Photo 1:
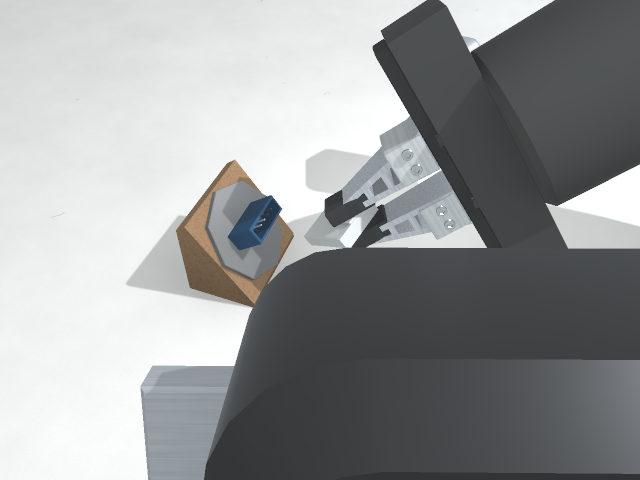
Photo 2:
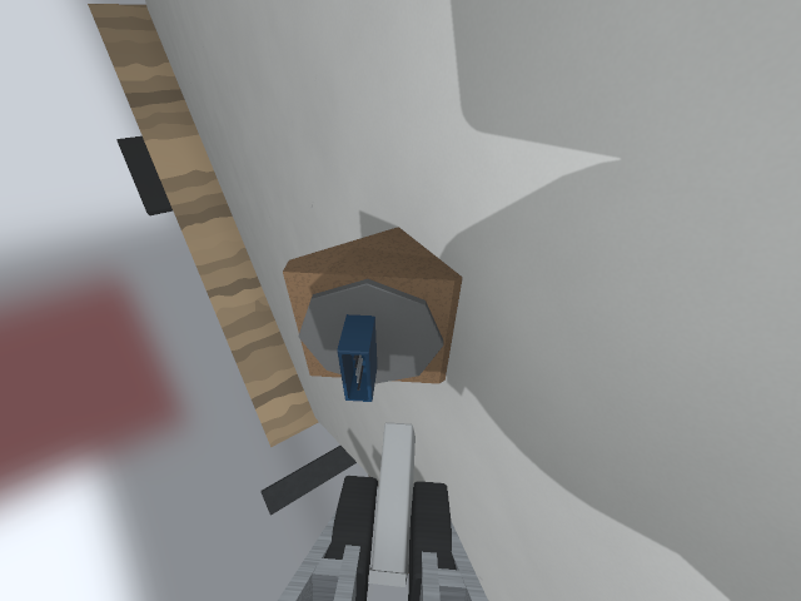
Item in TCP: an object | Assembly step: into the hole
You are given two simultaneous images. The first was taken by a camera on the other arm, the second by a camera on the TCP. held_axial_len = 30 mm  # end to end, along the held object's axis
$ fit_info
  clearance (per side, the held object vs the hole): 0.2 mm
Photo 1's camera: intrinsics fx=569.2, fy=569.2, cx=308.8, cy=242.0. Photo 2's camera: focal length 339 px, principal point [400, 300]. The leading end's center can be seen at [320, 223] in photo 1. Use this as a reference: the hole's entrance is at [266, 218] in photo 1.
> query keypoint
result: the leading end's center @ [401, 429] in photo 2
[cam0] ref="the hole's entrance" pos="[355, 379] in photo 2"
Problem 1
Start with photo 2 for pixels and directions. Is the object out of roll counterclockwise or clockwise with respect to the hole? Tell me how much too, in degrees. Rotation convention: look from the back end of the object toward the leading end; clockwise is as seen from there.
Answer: 3° counterclockwise

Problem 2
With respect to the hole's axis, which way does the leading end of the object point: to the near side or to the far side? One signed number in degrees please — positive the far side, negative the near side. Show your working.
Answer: If it were straight, the object would be seen about 62° from end-on
It's seen about 83° from end-on
Its back end leans 83 - 62 = 21° to the far side, so its leading end points to the near side
So: -21

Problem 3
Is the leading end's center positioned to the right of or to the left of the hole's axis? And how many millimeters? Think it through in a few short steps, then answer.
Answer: Leading end at [401, 429], hole at [355, 379]
Gap along the axis ≈ 20.4 mm
Pushed straight in, it lands at [405, 368]
Its miss has a component of 48.0 px right
Scale that way ≈ 3.13 px/mm
Offset = 48.0 / 3.13 = 15.3 mm
So: 15.3 mm right

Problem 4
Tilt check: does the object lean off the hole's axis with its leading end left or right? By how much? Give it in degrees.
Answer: 2° left

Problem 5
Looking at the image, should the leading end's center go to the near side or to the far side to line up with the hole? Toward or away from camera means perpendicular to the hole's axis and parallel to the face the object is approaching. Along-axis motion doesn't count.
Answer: Far side

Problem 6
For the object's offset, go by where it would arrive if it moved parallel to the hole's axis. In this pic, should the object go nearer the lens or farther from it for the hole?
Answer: Farther
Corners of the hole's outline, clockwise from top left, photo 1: [272, 198], [280, 208], [261, 240], [252, 229]
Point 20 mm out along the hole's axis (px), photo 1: [296, 208]
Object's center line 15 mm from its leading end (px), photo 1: [339, 223]
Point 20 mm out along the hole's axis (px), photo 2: [344, 437]
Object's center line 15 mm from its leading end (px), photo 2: [397, 494]
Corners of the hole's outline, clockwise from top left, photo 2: [341, 354], [364, 355], [368, 400], [348, 399]
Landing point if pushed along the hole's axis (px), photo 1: [290, 232]
